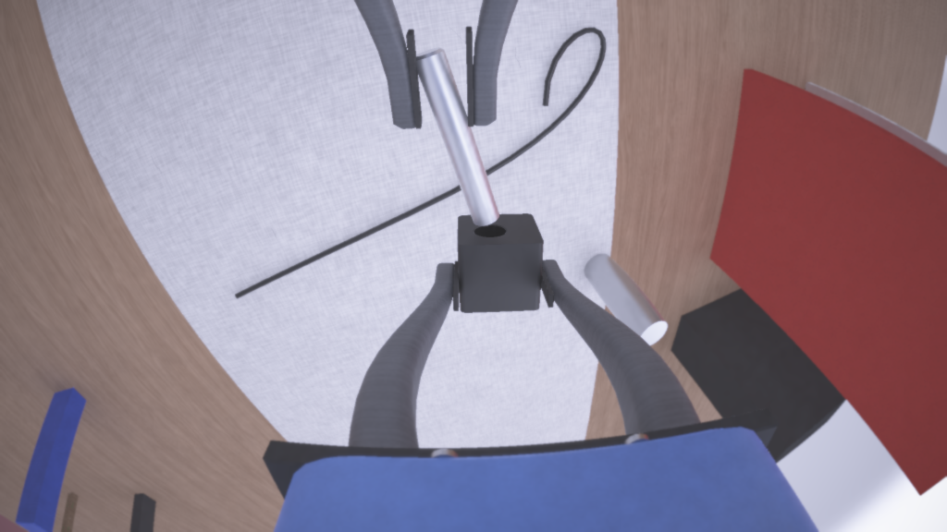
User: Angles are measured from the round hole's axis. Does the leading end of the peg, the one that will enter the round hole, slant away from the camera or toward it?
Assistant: away

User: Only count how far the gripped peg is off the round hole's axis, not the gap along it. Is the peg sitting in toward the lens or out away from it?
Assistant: in

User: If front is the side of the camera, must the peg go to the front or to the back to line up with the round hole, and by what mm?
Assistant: To the back, 1.9 mm.

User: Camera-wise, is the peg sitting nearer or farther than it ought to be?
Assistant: nearer

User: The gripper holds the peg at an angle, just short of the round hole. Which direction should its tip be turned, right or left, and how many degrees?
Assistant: Left, 15 degrees

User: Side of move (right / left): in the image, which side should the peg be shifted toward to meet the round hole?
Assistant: Right

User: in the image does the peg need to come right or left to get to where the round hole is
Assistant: right
